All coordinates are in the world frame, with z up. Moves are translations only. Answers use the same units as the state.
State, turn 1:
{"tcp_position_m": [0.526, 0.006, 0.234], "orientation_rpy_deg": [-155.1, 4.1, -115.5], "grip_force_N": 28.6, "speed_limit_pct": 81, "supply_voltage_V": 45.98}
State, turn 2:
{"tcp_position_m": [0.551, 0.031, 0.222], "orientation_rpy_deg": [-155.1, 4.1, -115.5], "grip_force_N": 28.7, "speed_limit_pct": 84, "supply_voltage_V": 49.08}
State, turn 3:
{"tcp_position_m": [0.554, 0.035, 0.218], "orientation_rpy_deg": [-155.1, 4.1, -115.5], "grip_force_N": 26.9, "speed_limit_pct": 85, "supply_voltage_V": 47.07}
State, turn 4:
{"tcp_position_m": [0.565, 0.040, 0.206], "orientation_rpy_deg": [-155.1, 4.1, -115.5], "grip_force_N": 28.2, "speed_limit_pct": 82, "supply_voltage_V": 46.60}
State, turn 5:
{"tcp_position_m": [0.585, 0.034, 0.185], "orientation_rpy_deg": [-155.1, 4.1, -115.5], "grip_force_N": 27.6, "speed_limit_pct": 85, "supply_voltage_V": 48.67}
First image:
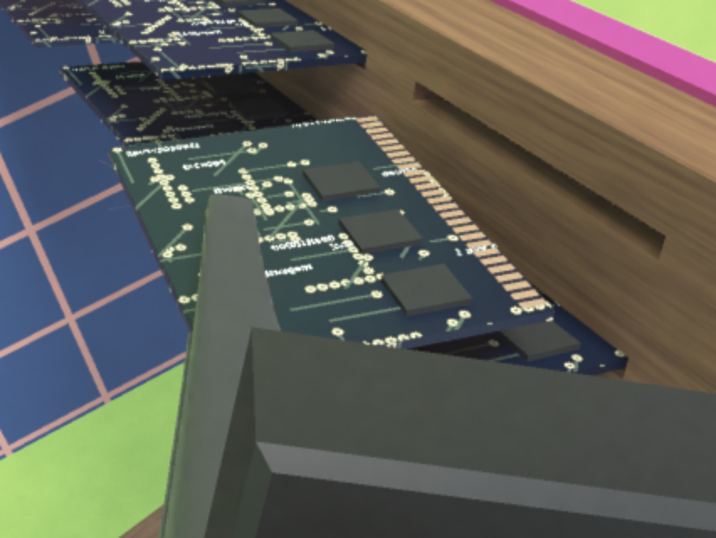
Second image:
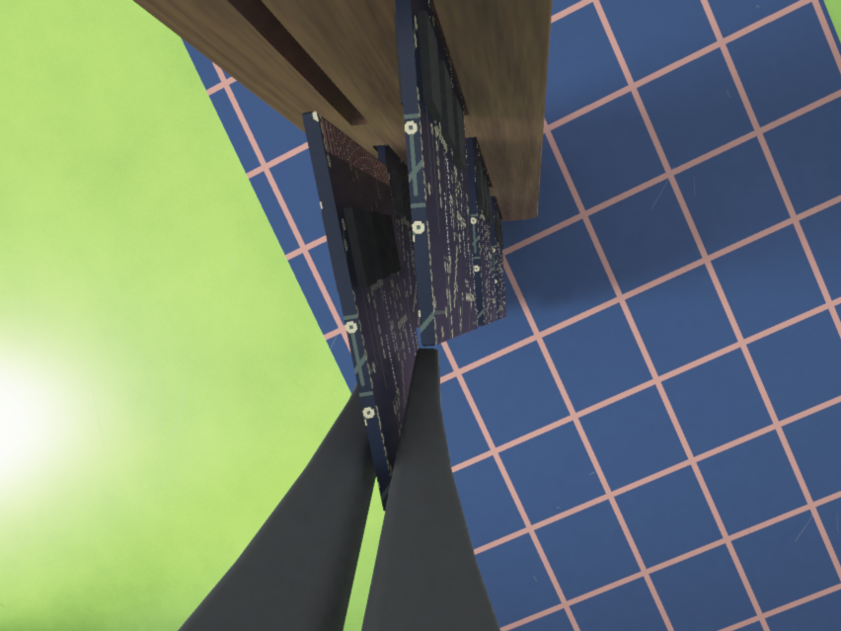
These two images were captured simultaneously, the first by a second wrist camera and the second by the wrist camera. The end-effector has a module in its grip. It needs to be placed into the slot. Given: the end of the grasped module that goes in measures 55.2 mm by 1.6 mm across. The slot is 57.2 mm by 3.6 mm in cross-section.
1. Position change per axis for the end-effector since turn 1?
[0.059, 0.028, -0.049]

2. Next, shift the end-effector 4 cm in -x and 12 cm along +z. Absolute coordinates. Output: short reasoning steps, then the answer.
Now at [0.585, 0.034, 0.185]
Move by [-0.040, 0.000, 0.120]
x: 0.585 - 0.040 = 0.545
y: 0.034 + 0.000 = 0.034
z: 0.185 + 0.120 = 0.305
=> [0.545, 0.034, 0.305]
